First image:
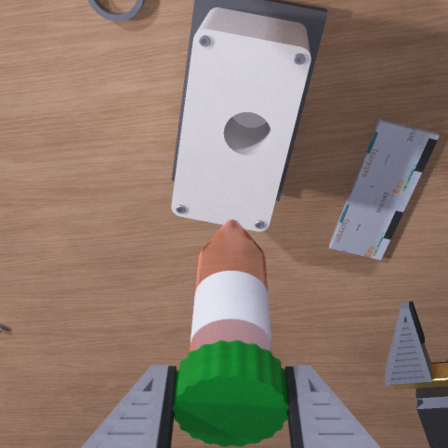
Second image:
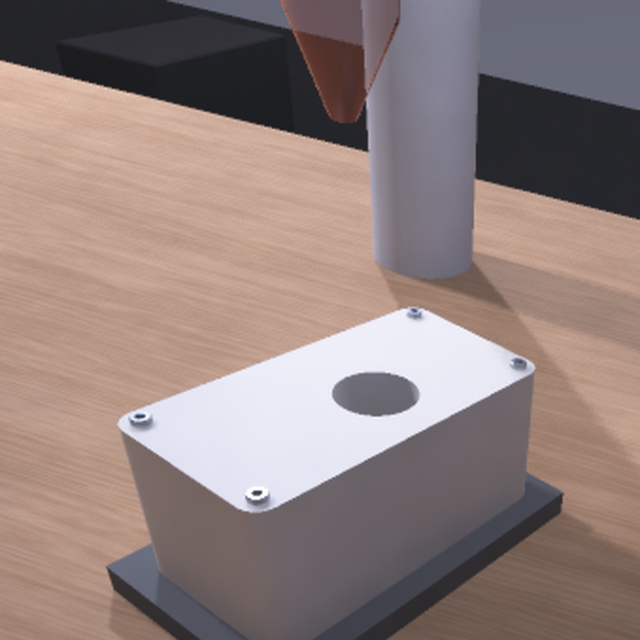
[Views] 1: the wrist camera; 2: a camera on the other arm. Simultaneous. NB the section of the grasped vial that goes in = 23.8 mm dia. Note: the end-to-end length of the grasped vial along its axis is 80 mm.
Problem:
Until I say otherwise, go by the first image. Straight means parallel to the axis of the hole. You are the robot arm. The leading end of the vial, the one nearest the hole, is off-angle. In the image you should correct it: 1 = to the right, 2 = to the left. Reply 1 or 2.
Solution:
1
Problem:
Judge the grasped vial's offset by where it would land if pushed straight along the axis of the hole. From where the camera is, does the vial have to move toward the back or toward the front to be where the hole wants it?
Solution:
front
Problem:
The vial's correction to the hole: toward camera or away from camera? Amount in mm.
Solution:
Toward camera, 5.6 mm.
